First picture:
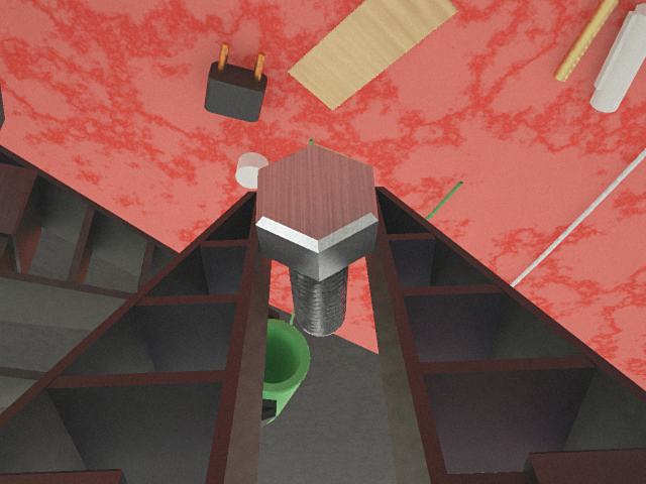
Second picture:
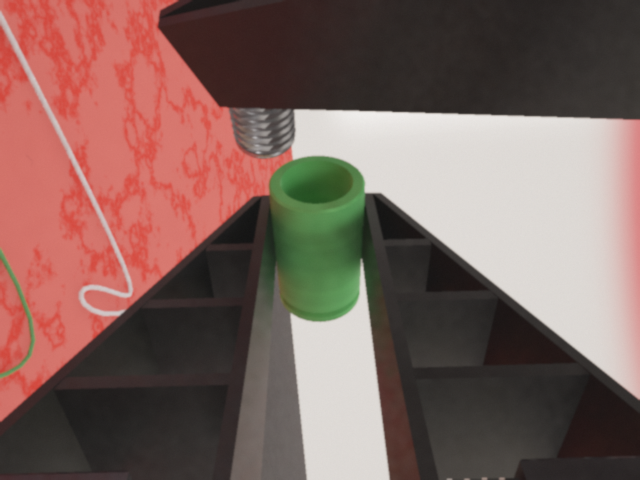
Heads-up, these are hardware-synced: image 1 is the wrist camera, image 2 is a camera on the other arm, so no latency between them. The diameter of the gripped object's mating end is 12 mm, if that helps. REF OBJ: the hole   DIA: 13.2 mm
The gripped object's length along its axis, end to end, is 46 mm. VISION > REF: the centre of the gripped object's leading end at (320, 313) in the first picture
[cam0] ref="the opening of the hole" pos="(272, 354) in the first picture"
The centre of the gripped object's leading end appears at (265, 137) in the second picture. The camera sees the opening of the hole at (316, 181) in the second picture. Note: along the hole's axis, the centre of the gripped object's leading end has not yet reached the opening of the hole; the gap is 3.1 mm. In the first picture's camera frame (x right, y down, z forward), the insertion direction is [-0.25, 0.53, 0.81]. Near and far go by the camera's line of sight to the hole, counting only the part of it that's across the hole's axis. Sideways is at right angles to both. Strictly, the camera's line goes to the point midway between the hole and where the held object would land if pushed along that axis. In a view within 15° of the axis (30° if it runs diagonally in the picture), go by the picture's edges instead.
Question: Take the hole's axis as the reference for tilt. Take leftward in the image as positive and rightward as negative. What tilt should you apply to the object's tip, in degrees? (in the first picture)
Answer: 13°
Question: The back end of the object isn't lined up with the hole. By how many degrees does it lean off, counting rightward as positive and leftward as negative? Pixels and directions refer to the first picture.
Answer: -13°
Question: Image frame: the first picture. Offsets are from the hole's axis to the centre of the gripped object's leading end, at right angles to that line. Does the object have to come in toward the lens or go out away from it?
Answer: in
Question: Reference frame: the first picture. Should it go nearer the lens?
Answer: Yes
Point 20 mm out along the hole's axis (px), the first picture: (289, 317)
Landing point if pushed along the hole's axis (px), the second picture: (266, 150)
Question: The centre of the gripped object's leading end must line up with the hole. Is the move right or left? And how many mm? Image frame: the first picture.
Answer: 5 mm left
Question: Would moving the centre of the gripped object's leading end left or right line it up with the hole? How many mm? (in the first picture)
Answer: 5 mm left
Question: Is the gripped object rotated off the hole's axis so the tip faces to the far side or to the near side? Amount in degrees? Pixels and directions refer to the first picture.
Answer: 7 degrees to the far side
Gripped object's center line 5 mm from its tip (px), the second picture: (263, 117)
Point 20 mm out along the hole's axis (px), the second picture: (313, 75)
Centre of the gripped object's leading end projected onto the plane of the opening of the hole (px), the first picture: (317, 318)
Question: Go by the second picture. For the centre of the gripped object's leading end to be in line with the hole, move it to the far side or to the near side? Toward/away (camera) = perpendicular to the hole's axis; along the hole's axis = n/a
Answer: Near side
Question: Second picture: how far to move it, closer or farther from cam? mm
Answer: closer, 11 mm
